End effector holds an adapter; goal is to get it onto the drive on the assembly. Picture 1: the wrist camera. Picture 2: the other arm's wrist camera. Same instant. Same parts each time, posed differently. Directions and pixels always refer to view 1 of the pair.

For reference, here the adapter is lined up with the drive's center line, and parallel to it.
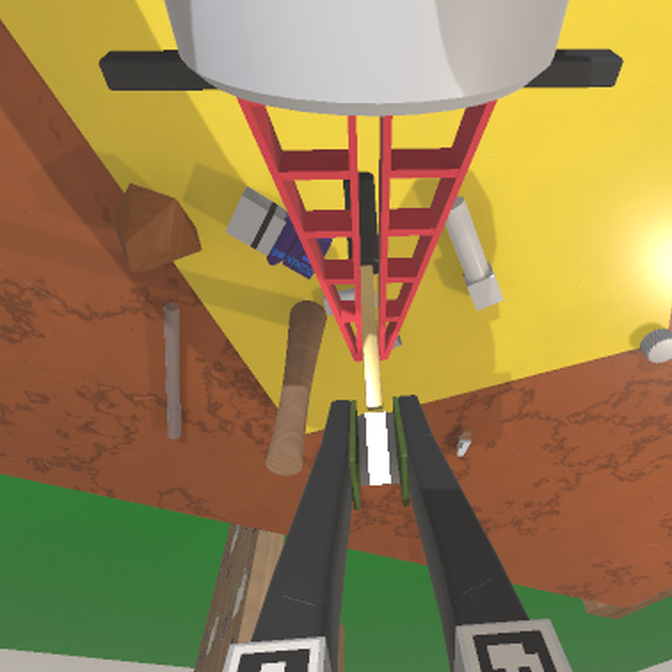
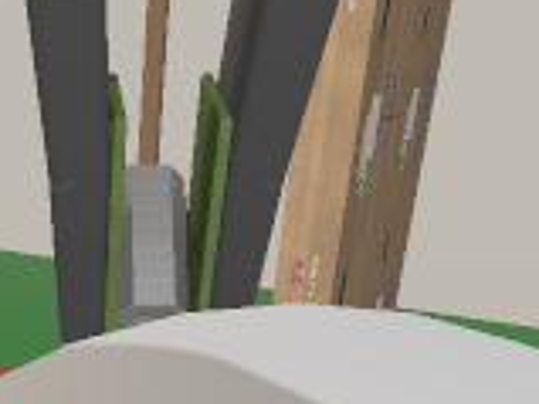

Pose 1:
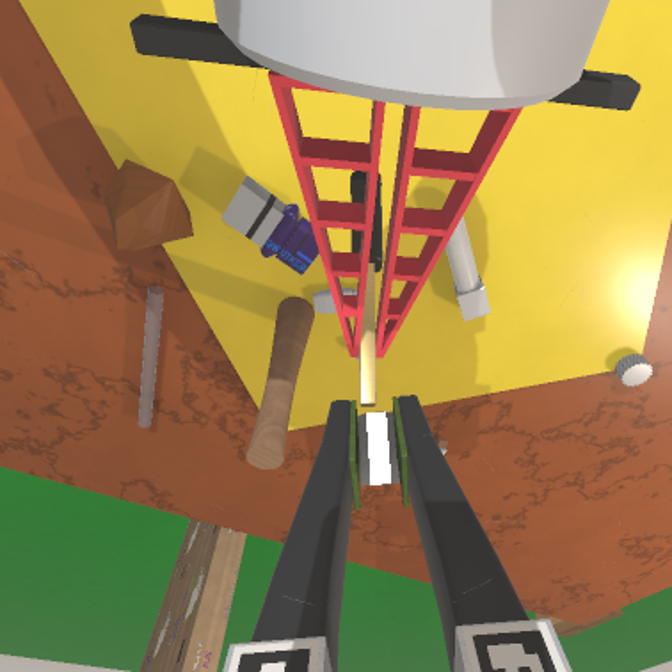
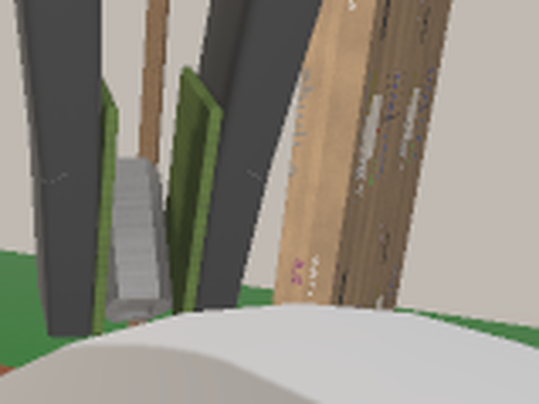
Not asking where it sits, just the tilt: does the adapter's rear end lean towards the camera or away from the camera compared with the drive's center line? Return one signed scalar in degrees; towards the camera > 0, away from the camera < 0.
-0.8
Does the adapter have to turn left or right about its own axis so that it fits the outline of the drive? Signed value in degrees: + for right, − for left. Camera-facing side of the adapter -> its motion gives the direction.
+1.7
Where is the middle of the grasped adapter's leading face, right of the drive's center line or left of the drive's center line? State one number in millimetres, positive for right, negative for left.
+3
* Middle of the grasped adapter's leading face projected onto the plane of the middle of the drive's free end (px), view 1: x=375, y=405
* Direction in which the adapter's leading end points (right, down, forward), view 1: [-0.07, -0.97, 0.23]

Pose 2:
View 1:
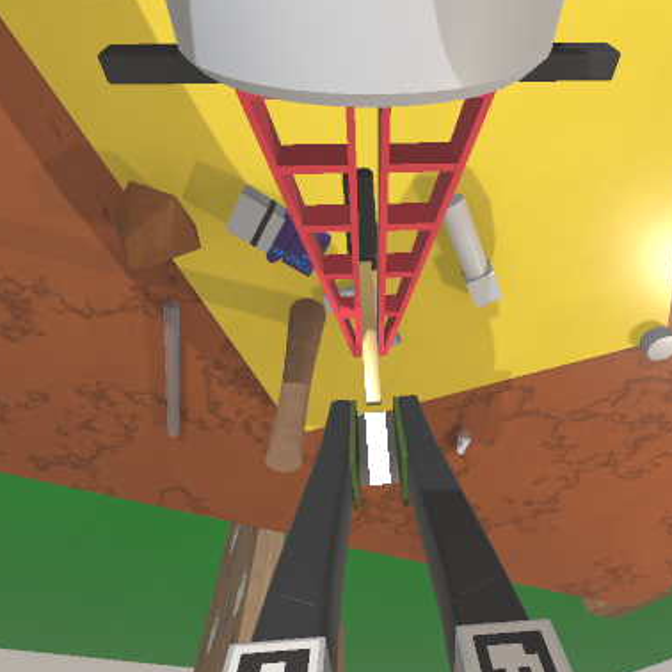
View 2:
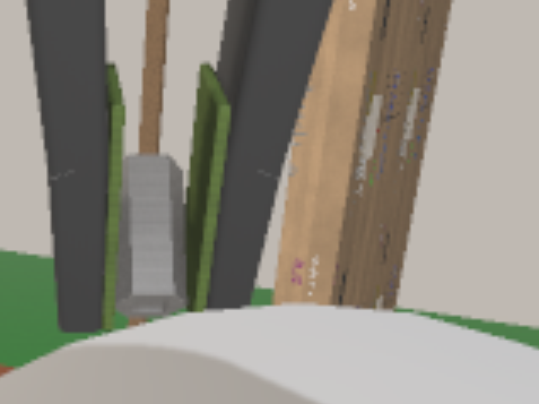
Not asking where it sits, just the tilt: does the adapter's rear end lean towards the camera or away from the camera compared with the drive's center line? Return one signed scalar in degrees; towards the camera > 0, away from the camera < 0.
-0.1
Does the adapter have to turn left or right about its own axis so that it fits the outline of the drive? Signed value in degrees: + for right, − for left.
0.0
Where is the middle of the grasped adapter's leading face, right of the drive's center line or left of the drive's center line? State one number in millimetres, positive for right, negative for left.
0
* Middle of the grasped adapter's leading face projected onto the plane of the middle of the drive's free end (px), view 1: x=374, y=404
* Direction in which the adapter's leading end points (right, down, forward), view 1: [-0.08, -0.97, 0.23]
